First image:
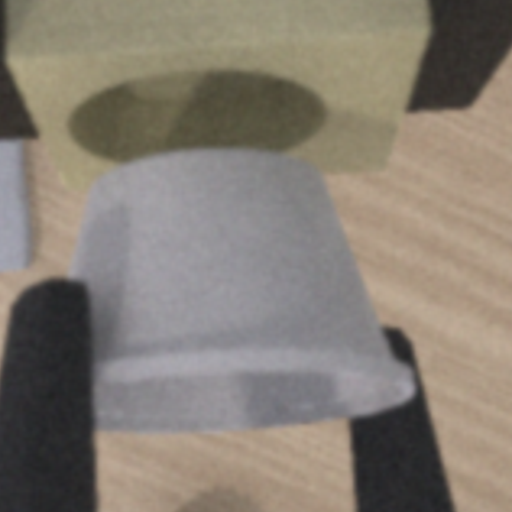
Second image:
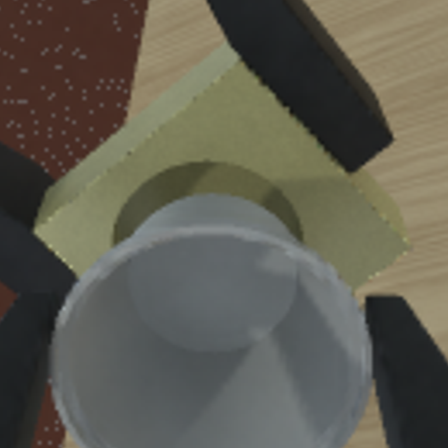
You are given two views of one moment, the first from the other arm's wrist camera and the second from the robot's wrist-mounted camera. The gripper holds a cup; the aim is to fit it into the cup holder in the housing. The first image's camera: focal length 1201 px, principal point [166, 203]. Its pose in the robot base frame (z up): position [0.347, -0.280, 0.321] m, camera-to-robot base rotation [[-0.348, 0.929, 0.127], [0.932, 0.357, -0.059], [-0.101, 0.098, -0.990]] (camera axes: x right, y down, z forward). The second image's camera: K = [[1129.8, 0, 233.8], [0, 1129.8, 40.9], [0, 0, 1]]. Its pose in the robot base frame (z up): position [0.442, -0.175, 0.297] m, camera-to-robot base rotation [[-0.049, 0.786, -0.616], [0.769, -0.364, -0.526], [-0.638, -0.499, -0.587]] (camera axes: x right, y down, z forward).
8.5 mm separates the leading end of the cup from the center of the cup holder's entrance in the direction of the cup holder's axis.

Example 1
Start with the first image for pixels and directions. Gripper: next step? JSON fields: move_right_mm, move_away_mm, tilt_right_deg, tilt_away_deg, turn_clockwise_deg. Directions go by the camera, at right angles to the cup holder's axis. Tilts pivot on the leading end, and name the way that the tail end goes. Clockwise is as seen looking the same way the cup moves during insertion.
{"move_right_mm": -0.7, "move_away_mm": -0.6, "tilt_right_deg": 0, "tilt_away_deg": 0, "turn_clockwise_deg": 0}
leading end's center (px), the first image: [206, 191]
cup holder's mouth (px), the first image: [196, 124]
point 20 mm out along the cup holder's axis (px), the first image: [206, 282]
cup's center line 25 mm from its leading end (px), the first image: [218, 397]
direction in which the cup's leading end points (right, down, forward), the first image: [-0.05, -0.95, 0.32]
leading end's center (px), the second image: [212, 275]
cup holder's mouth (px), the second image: [207, 250]
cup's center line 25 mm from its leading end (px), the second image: [211, 367]
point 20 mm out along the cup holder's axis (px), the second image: [206, 314]
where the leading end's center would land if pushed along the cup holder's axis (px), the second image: [213, 250]
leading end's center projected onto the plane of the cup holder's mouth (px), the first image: [202, 126]

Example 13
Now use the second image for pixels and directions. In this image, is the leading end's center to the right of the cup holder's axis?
yes

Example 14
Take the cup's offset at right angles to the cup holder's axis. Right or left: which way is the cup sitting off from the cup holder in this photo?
right
